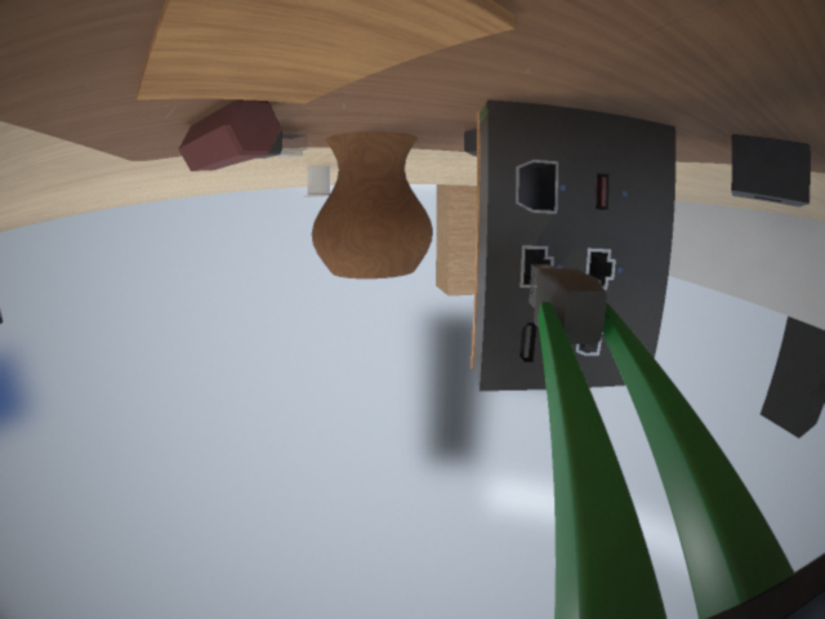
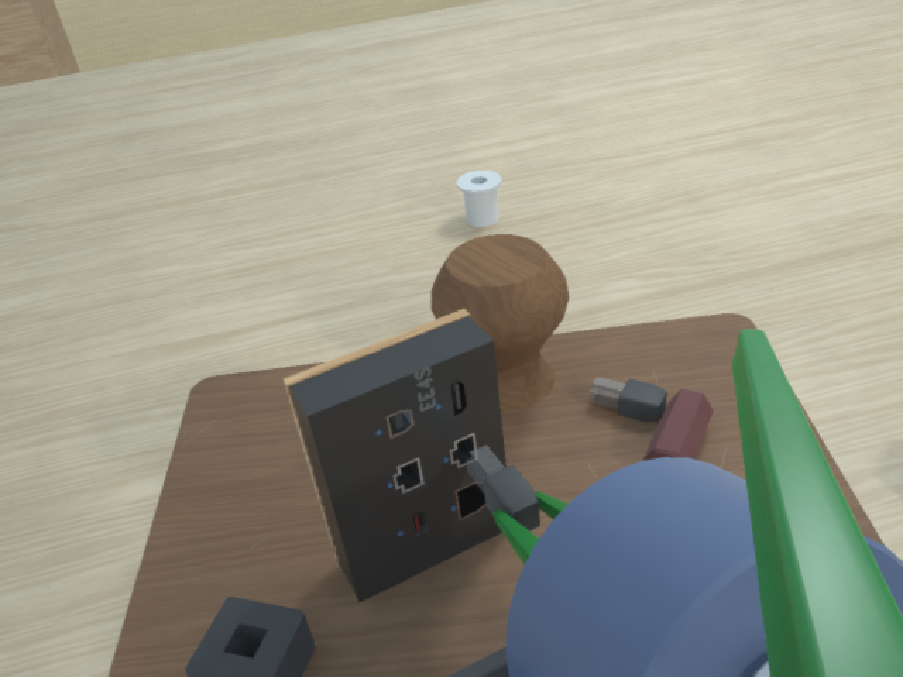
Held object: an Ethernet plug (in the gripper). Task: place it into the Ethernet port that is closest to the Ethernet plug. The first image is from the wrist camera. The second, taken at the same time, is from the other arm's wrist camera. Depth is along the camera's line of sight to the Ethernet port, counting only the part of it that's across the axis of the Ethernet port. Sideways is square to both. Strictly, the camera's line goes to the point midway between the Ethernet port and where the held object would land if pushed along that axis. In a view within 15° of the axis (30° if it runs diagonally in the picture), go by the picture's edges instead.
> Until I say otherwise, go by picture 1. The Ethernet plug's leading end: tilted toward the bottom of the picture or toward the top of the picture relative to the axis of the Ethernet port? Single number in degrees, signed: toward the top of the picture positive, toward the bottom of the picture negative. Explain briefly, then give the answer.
Leading end at (540, 284)
30 mm back along its center line: (578, 313)
If it were straight, that would be at (576, 312)
The difference has a component of 0.4 px toward the bottom of the picture
At about 4.22 px/mm, that's 0.4 / 4.22 = 0.1 mm
Its back end leans asin(0.1 / 30) = 0° that way
Answer: 0

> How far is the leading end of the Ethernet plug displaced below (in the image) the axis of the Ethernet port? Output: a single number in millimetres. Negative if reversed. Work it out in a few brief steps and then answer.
Leading end at (540, 284), Ethernet port at (534, 267)
Gap along the axis ≈ 10.2 mm
Pushed straight in, it lands at (532, 277)
Its miss has a component of 10.2 px toward the bottom of the picture
Scale that way ≈ 3.03 px/mm
Offset = 10.2 / 3.03 = 3.4 mm
Answer: 3.4
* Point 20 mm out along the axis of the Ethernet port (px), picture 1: (553, 279)
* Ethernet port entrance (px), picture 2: (466, 450)
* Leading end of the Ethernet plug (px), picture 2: (479, 459)
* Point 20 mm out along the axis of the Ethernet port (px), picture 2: (492, 483)
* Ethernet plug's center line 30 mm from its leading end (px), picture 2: (521, 512)
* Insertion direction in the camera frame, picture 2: [-0.47, -0.49, 0.73]
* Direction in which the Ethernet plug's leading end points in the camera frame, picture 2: [-0.45, -0.50, 0.74]
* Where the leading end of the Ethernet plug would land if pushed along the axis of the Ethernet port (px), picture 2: (466, 443)
